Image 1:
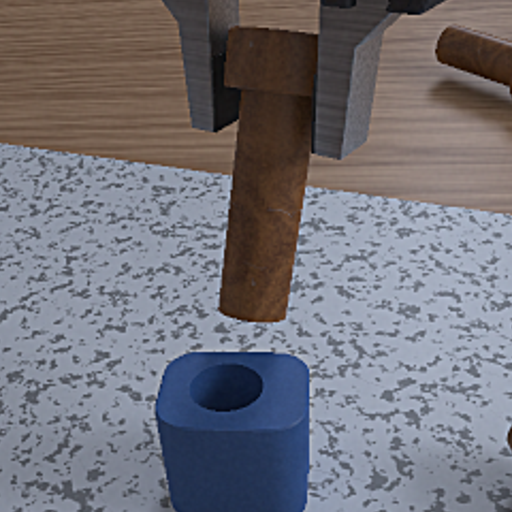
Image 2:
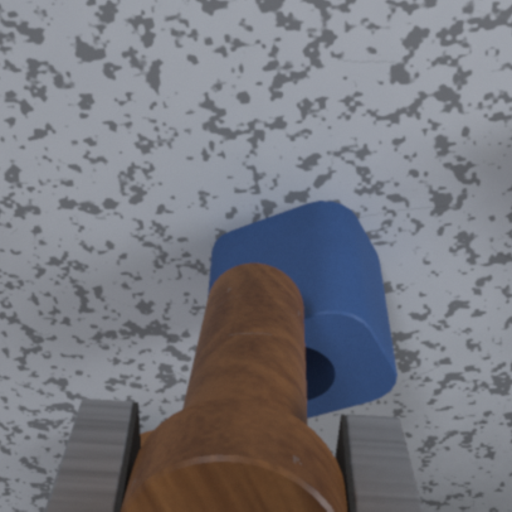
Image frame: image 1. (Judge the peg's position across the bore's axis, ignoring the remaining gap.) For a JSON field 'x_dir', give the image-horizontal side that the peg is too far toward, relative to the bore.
right
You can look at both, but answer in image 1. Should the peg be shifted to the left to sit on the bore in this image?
Yes
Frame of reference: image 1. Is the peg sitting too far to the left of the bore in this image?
No
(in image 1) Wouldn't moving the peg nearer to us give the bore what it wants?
Yes
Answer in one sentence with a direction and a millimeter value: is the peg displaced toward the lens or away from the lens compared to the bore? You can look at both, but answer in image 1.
It is displaced 25.5 mm away from the lens.
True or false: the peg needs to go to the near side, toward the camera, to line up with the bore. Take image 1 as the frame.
True
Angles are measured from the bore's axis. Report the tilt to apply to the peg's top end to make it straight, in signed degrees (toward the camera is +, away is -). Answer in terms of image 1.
+19°
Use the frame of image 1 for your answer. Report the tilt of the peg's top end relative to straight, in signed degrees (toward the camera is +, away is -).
-19°
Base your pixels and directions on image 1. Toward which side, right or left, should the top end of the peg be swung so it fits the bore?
left
